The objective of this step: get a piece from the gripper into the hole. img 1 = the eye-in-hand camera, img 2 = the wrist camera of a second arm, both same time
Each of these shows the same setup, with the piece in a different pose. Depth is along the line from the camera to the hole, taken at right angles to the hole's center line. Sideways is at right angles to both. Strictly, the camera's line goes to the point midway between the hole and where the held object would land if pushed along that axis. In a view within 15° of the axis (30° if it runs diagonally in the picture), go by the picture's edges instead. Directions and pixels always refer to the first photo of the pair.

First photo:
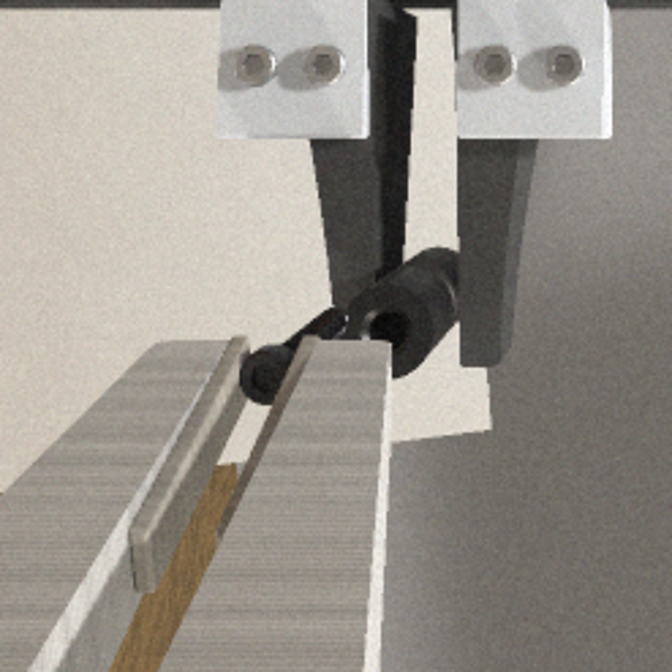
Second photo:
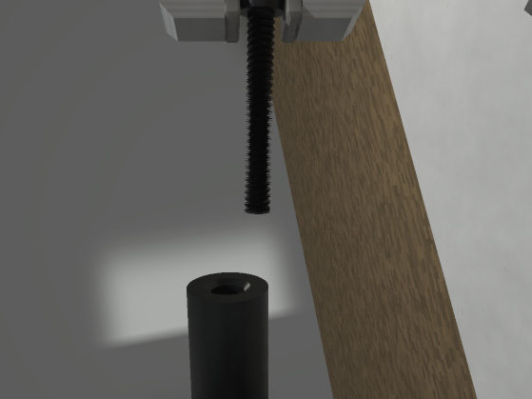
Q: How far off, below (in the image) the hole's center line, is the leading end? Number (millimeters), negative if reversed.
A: -3
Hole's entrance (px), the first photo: (386, 332)

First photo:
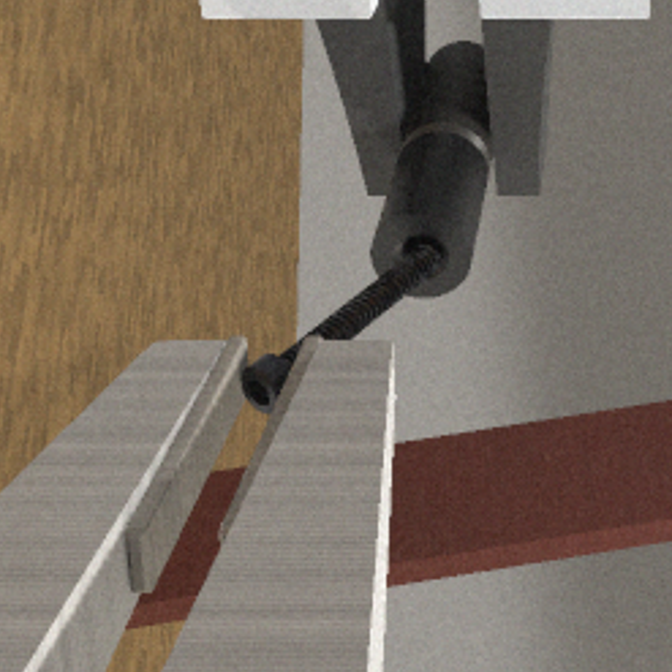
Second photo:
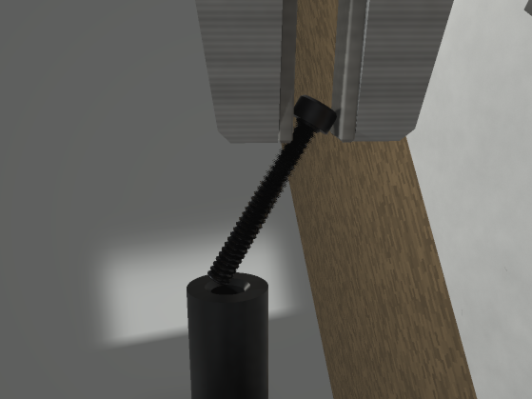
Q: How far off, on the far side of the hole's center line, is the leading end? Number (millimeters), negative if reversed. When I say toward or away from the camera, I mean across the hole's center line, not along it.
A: -1
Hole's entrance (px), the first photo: (421, 256)

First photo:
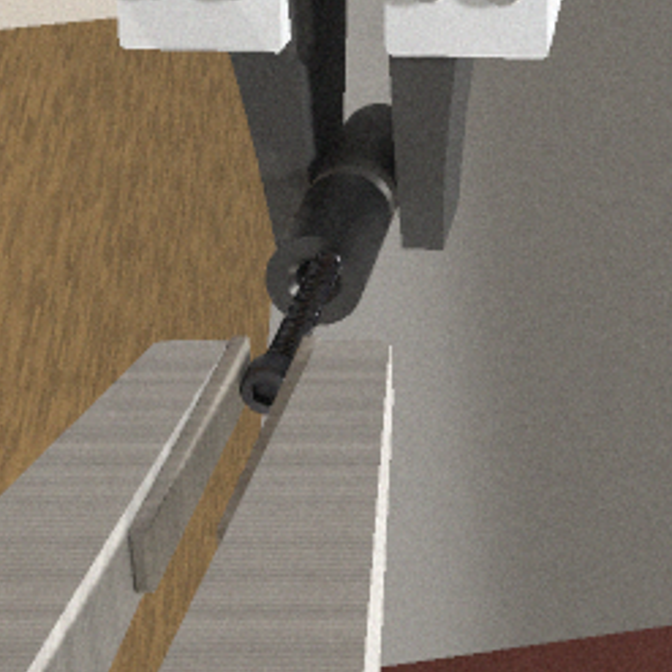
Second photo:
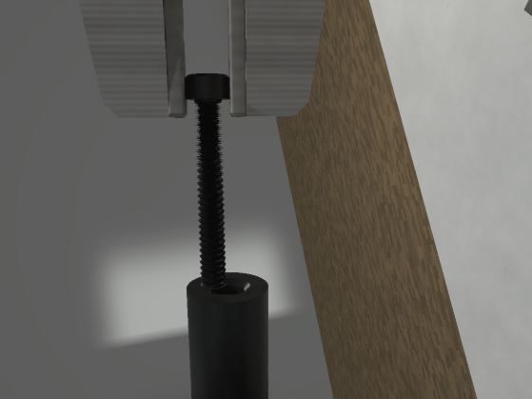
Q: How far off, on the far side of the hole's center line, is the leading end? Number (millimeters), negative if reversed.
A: -3
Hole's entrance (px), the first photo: (314, 281)

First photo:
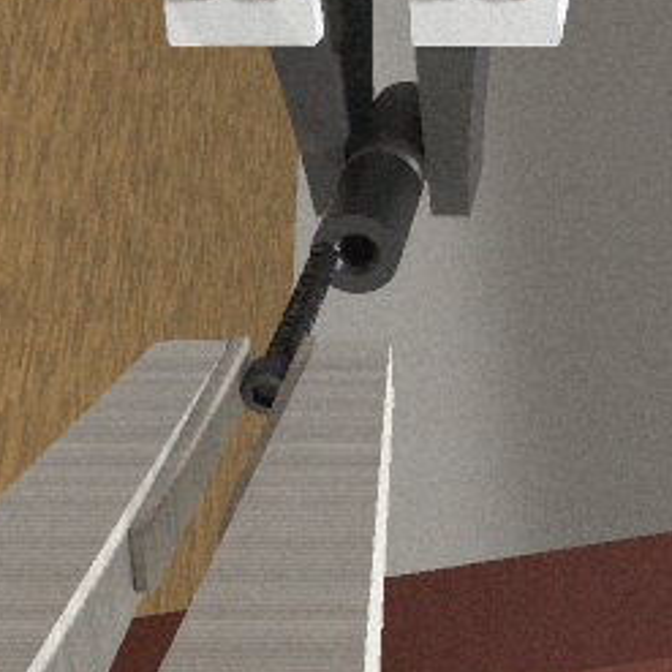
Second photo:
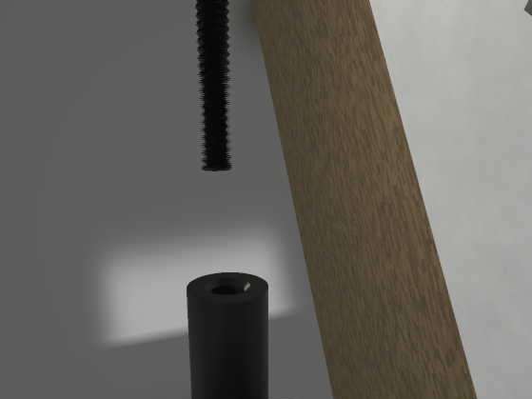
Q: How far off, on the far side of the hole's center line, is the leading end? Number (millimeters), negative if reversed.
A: -9
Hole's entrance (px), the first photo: (355, 254)

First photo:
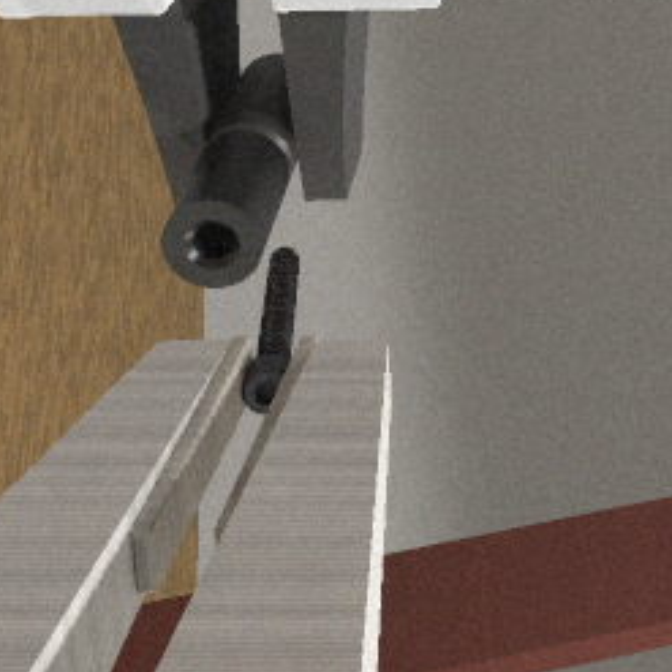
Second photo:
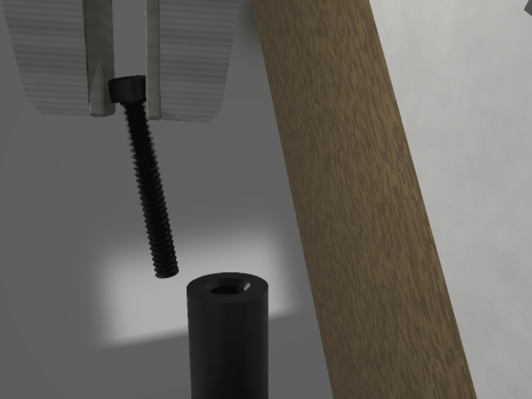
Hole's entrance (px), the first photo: (212, 244)
